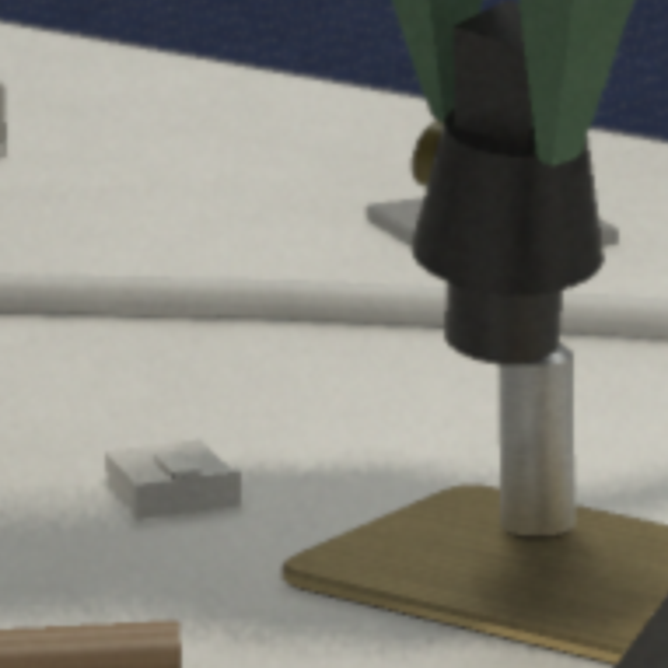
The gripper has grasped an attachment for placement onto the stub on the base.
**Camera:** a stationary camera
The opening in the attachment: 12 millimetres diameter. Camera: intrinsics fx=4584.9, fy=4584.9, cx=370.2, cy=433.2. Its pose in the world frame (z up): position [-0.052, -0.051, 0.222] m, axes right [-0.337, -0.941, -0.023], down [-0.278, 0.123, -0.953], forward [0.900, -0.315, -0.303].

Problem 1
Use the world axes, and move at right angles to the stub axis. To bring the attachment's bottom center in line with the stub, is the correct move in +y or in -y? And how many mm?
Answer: -y, 5.1 mm
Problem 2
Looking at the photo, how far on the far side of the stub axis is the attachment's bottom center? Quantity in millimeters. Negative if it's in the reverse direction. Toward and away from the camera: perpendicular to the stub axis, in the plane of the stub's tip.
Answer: -1.5
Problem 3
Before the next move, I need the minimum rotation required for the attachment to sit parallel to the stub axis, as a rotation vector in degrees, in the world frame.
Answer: [0, 12, 0]
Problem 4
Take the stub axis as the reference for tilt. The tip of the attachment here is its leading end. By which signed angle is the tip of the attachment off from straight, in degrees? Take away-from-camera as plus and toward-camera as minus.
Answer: +11°
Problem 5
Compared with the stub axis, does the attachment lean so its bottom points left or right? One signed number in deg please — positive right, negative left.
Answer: -4
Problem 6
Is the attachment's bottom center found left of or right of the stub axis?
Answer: Left
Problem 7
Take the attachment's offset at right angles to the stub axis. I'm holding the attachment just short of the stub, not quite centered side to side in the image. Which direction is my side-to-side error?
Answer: Leftward.
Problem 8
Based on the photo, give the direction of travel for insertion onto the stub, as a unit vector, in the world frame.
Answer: [0.00, 0.00, -1.00]
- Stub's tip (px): (535, 347)
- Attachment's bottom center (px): (501, 339)
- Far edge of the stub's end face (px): (535, 338)
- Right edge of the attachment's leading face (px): (559, 341)
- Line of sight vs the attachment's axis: 63 degrees
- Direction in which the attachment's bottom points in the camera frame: [-0.05, 0.88, 0.48]
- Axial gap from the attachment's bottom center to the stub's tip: 1.7 mm
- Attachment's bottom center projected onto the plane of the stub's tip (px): (501, 350)
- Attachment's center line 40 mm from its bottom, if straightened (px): (497, 70)
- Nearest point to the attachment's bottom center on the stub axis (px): (535, 335)
